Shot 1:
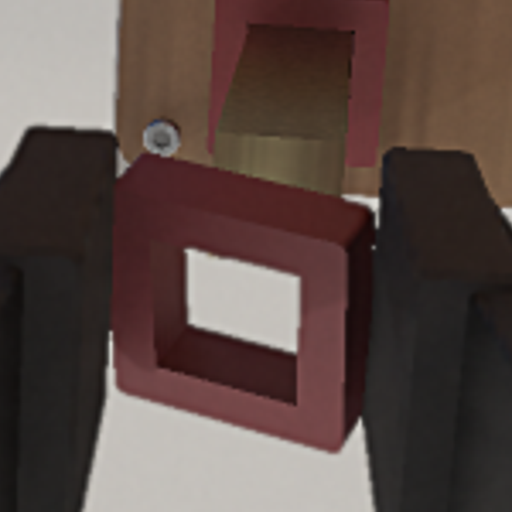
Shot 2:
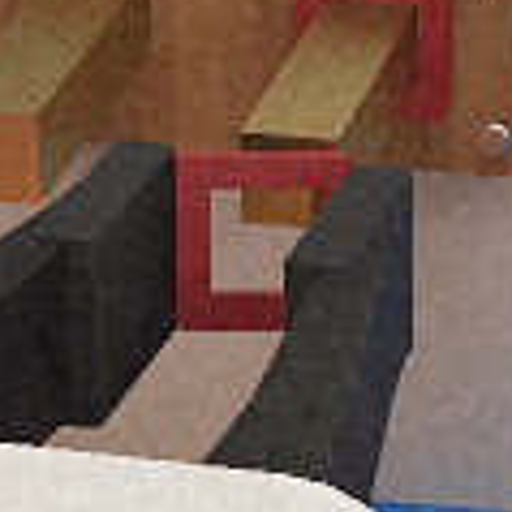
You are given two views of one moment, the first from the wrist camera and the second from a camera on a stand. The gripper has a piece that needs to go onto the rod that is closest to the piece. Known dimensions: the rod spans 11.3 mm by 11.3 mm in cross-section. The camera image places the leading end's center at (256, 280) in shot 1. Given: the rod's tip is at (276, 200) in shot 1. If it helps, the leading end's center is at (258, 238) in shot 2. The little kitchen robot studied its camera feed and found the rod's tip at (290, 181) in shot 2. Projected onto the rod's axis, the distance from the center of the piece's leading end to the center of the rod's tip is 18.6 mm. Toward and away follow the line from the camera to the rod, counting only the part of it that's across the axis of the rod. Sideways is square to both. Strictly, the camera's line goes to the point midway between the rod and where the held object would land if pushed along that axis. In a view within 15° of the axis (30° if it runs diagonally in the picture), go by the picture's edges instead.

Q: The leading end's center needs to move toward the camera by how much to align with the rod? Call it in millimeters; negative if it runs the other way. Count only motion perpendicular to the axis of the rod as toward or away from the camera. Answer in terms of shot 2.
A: -0.9

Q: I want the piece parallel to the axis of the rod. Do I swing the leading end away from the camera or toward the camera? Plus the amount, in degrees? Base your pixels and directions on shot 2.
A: toward, 25°

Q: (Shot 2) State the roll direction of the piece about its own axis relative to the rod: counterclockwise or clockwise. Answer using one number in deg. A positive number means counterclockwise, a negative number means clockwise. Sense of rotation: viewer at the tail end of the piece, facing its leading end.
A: 0

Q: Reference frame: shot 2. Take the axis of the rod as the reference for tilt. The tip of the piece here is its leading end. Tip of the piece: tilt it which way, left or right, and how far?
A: 10° to the right

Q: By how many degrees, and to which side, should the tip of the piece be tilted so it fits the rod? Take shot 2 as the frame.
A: 10° to the right
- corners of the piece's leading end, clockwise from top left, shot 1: (139, 147), (377, 203), (370, 410), (149, 349)
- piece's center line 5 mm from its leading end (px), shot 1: (228, 317)
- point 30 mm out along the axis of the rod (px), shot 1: (255, 325)
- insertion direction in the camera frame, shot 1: [0.01, -0.25, 0.97]
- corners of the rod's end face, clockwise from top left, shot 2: (240, 132), (338, 140), (339, 231), (242, 222)
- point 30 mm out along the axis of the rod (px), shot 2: (230, 283)
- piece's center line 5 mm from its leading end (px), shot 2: (264, 243)
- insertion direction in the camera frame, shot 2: [0.04, -0.41, 0.91]
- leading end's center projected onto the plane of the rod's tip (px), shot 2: (294, 176)
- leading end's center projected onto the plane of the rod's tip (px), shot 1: (269, 208)
